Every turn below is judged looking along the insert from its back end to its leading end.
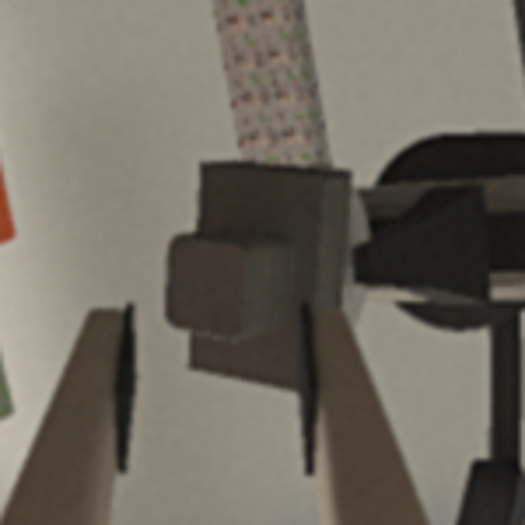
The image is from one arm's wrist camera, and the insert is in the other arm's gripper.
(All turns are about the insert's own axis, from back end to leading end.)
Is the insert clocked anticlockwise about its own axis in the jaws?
Yes
